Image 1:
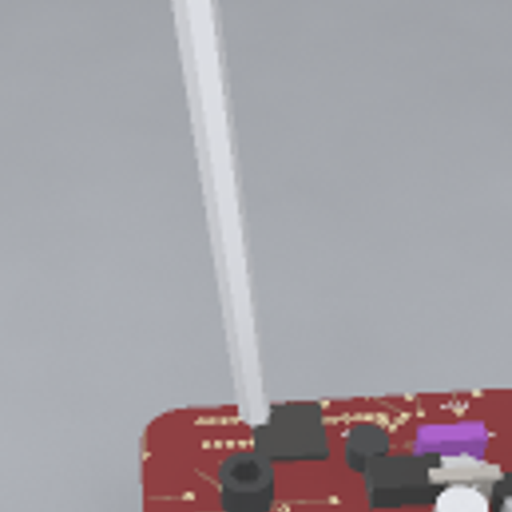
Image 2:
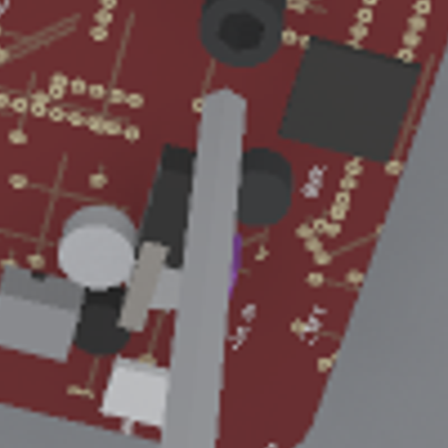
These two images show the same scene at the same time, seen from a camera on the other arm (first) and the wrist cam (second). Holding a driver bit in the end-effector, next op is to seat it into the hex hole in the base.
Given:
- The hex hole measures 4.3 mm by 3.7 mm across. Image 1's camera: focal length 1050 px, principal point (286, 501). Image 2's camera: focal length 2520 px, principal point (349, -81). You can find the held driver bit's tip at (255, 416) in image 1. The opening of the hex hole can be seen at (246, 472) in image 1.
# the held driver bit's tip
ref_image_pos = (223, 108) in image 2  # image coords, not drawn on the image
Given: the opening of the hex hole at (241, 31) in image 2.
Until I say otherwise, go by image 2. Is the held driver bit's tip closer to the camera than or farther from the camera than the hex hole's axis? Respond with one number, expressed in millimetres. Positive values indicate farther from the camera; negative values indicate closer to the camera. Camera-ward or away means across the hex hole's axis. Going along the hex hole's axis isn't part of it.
+1
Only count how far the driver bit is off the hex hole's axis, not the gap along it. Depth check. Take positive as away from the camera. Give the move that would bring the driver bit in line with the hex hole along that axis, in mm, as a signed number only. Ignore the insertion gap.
-1
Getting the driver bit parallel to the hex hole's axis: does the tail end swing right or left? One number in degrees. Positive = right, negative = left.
-1
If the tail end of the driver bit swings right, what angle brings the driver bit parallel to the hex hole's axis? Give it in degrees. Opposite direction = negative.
-1
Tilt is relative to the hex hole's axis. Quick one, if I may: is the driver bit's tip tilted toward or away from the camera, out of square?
Away
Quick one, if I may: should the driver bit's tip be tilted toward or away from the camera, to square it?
Toward
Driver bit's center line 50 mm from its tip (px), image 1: (198, 25)
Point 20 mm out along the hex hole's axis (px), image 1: (245, 361)
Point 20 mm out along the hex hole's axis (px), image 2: (225, 157)
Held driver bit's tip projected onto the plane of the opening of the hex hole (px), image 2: (232, 41)
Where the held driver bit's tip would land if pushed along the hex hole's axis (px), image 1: (255, 474)
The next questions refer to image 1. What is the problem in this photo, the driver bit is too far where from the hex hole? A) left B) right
B
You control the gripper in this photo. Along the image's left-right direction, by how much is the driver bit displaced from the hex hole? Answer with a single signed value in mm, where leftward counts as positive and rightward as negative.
-1 mm
